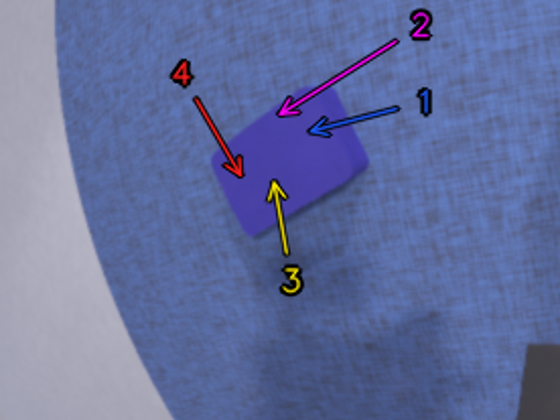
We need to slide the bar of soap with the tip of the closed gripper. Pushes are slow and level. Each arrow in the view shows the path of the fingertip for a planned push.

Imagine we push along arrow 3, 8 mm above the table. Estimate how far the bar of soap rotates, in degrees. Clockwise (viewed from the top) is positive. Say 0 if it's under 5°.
27
